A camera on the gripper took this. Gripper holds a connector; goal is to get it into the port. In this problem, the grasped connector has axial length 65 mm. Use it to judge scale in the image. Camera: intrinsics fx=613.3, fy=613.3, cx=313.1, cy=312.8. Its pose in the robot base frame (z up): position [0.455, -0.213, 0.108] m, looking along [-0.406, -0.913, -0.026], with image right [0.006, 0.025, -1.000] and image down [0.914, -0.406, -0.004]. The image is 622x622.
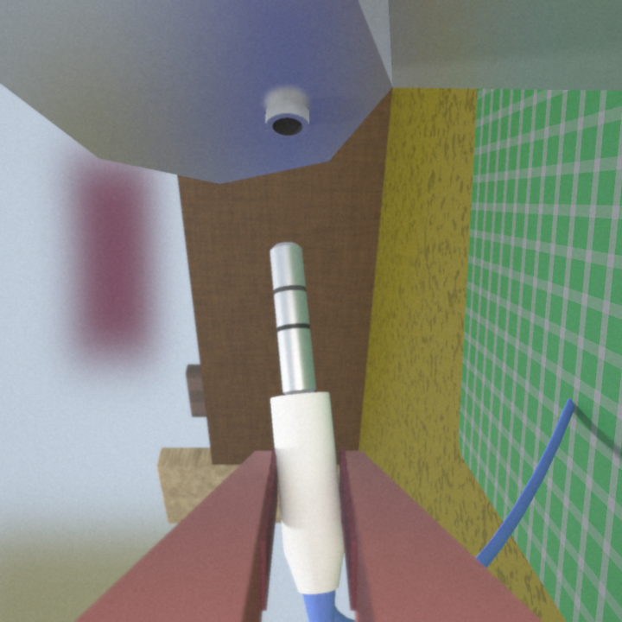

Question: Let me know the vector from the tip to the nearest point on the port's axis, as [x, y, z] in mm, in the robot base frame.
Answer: [-0.4, -3.9, -0.1]
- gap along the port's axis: 3.05 cm

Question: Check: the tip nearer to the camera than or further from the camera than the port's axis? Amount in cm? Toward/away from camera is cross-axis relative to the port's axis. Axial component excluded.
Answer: nearer, 0.39 cm

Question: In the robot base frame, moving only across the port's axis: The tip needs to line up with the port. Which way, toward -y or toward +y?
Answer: -y
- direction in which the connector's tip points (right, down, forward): [-0.10, -0.98, 0.20]

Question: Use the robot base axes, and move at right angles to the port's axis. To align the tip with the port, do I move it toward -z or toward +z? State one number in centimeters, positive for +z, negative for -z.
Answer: -0.01
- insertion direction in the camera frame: [0.00, -0.95, 0.31]

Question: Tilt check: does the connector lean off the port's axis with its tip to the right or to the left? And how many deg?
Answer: left, 6°
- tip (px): (285, 245)
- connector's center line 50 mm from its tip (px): (310, 504)

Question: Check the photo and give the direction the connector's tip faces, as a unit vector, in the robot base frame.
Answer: [-0.97, 0.21, 0.10]
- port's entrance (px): (287, 126)
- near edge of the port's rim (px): (287, 117)
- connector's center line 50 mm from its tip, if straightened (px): (282, 507)

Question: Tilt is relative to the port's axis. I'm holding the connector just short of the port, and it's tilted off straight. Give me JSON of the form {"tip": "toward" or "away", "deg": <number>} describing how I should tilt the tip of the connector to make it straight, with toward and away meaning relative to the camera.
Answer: {"tip": "away", "deg": 6}

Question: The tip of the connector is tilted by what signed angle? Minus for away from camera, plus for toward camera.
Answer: +6°
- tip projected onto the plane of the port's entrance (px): (287, 115)

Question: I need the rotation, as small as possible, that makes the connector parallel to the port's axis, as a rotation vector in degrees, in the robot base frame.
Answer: [-1, -6, 6]
